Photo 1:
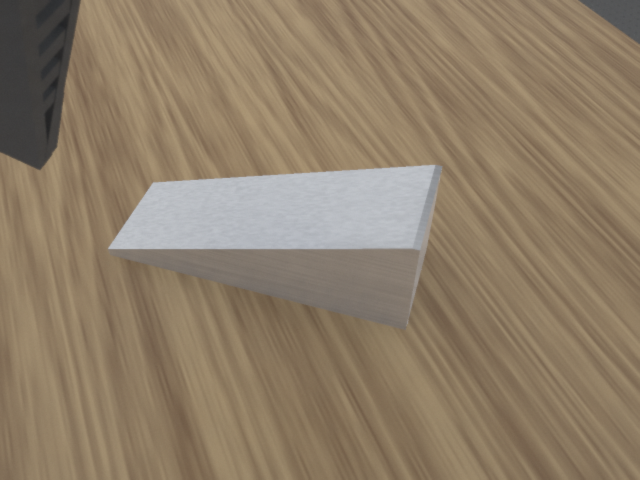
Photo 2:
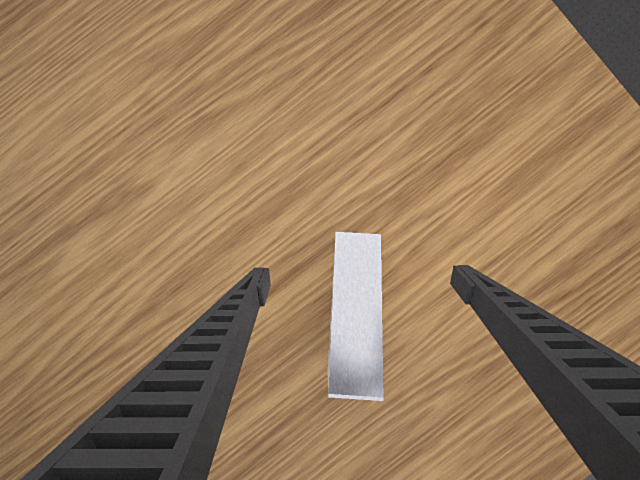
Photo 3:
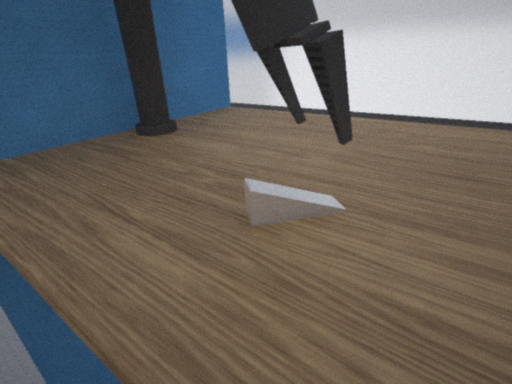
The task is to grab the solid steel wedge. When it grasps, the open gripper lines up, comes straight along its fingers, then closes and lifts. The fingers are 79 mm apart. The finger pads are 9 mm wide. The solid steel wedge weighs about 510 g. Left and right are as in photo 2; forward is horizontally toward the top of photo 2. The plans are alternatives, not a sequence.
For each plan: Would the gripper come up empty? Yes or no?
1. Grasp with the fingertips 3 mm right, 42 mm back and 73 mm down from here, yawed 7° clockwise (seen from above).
No
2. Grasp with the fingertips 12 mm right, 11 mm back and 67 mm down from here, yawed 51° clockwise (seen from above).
Yes
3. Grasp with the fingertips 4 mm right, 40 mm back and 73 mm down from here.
No
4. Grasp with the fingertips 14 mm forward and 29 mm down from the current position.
Yes
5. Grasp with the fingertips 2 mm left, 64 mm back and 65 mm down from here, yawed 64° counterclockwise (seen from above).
Yes
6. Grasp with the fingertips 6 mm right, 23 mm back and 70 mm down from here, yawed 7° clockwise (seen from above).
No
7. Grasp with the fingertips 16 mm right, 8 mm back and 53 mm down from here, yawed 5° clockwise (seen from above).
Yes
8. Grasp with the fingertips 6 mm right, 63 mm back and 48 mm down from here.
No
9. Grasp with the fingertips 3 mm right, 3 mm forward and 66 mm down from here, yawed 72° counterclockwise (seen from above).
Yes
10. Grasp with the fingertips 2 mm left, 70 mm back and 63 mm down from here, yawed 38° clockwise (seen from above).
Yes
